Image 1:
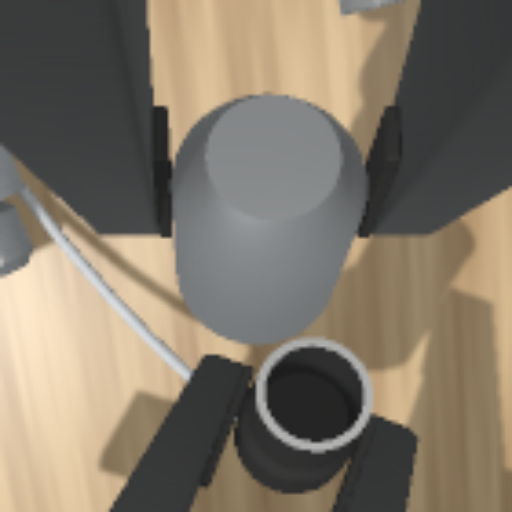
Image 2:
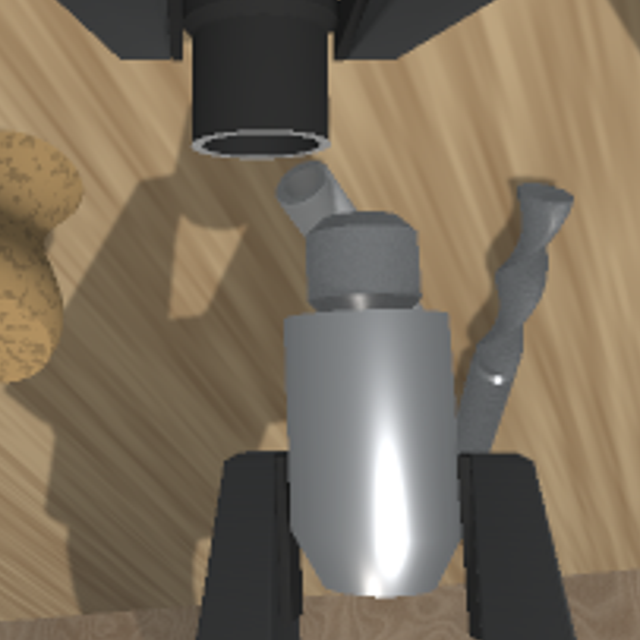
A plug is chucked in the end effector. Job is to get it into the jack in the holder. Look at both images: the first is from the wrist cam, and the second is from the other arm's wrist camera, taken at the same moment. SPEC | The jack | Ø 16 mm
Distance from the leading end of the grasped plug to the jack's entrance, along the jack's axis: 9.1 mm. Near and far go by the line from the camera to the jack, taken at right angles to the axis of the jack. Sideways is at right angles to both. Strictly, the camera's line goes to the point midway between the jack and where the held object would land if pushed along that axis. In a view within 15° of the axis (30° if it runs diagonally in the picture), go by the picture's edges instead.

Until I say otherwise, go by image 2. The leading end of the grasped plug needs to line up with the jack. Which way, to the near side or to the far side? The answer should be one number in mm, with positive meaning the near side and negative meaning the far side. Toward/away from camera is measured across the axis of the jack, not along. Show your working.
Image 2: tip at [359, 219], jack at [260, 145]
Image 1: tip at [251, 298], jack at [314, 393]
Let g be the gap along the axis, d the offset away from image 2's camera, and s the offset to the right in image 2
s ≈ 13.5 mm
In image 2 it looks 10.6 mm out along the axis: 0.98 g + 0.2 d - 0.01 s = 10.6
In image 1 it looks 8.6 mm out along the axis: 0.33 g + 0.92 d - 0.22 s = 8.6
Solving: g = 9.1 mm, d = 9.3 mm
Answer: 9.3
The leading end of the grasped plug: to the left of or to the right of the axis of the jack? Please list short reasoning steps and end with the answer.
Tip at [359, 219], jack at [260, 145]
Gap along the axis ≈ 9.1 mm
Pushed straight in, it lands at [358, 156]
Its miss has a component of 97.3 px right
Scale that way ≈ 7.21 px/mm
Offset = 97.3 / 7.21 = 13.5 mm
Answer: right
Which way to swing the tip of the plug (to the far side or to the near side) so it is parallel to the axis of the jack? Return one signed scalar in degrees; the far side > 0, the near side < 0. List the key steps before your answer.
If it were straight, the plug would be seen about 83° from end-on
It's seen about 79° from end-on
Its rear end leans 83 - 79 = 4° to the near side, so its tip points to the far side
Answer: -4
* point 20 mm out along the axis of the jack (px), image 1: [335, 352]
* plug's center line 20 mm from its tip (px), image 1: [258, 252]
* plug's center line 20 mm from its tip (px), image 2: [367, 361]
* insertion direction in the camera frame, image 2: [0.00, -0.99, 0.12]
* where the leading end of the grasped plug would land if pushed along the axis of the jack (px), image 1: [246, 319]
